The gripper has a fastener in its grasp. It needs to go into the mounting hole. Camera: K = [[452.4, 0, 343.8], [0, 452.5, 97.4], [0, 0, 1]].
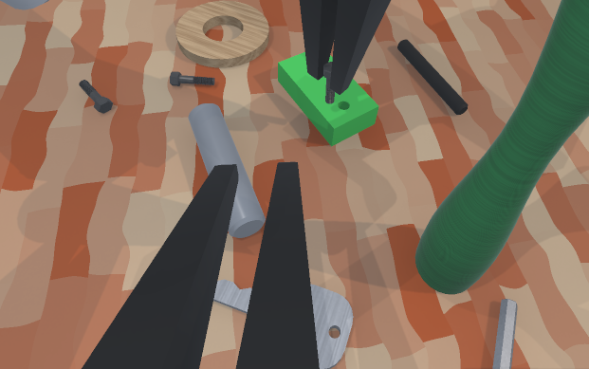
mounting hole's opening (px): (343, 105)
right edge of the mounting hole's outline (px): (349, 105)
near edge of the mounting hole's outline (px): (343, 109)
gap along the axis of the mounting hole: 7 mm

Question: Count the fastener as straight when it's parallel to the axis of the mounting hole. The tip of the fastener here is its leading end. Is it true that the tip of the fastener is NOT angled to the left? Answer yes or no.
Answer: yes

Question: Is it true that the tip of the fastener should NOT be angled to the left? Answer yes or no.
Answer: no
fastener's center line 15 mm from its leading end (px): (331, 76)
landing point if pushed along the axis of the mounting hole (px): (328, 111)
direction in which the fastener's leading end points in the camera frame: [-0.06, 0.68, 0.73]
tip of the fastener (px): (329, 100)

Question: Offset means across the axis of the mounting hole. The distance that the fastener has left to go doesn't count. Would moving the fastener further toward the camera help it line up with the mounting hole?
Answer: No

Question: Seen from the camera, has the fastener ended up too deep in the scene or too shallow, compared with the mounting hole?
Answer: Too shallow
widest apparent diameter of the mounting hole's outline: 11 px
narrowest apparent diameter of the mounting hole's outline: 8 px
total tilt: 2.8°
